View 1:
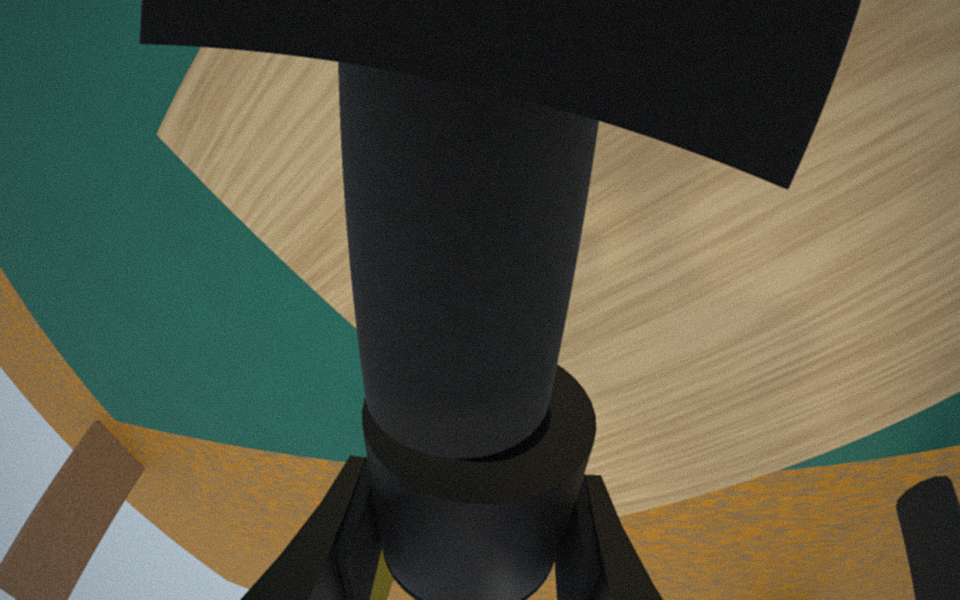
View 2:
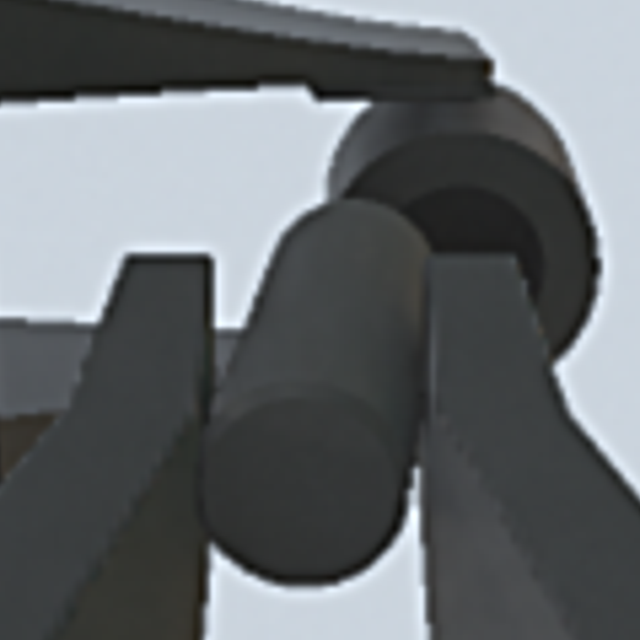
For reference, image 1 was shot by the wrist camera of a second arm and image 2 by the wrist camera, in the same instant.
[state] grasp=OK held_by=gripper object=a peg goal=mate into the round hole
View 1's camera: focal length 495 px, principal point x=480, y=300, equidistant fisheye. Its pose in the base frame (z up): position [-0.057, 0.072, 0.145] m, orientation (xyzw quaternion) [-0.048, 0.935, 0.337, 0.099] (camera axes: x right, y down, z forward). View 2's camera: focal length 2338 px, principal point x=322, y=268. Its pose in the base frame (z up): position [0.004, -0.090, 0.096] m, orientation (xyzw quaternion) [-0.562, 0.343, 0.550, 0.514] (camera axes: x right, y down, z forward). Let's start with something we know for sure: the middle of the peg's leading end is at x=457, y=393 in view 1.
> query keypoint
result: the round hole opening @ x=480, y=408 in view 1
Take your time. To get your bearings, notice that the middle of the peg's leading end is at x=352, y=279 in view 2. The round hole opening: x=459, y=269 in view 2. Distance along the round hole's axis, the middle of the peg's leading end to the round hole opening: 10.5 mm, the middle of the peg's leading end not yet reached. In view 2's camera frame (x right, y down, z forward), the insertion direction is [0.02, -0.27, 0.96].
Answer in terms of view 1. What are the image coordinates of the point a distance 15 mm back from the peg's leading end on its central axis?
x=464, y=221

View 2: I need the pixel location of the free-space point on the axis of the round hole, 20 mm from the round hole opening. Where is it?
x=468, y=333

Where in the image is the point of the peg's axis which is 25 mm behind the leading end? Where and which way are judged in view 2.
x=330, y=368

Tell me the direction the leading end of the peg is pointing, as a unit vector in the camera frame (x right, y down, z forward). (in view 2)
[0.08, -0.27, 0.96]

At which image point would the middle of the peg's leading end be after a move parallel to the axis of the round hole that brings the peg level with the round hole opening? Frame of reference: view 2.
x=353, y=247

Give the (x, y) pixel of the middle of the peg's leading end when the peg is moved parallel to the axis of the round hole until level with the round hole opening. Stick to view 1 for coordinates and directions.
x=454, y=475

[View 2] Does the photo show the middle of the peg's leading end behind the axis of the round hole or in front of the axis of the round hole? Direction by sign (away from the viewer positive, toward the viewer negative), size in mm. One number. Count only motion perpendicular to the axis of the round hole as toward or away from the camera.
-3

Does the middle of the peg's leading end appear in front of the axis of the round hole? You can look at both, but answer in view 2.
yes

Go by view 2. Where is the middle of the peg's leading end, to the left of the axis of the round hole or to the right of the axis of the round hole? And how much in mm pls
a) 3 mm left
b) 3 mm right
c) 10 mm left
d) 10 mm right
c

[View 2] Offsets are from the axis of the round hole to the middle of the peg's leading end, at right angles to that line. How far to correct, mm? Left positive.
-10 mm

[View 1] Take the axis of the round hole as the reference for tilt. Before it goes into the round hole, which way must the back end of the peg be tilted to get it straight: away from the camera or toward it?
The back end must be tilted 3° away from the camera.

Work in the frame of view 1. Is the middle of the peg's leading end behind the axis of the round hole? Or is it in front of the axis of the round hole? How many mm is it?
10 mm in front
